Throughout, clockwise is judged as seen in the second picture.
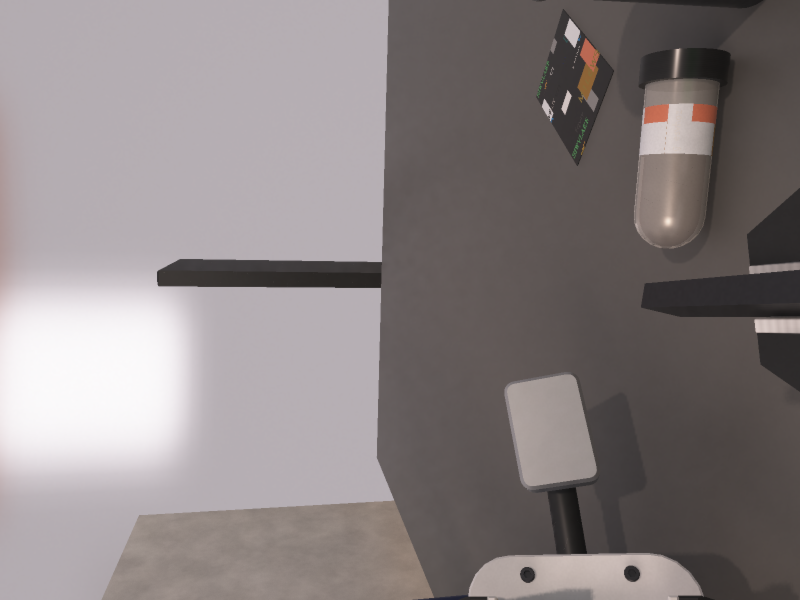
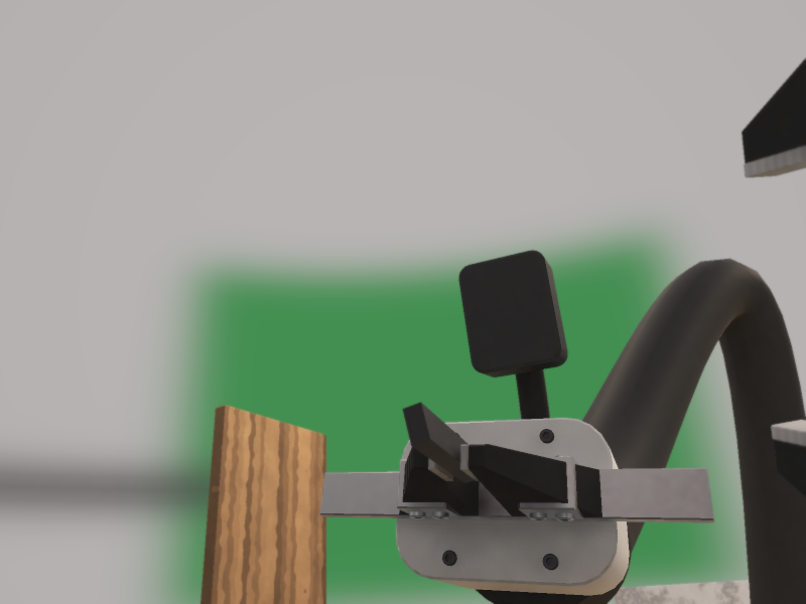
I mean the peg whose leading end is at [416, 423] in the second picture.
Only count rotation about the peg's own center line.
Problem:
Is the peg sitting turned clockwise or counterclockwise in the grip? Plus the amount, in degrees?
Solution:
Counterclockwise, 18 deg
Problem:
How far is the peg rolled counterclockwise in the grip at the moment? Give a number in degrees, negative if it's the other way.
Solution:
18
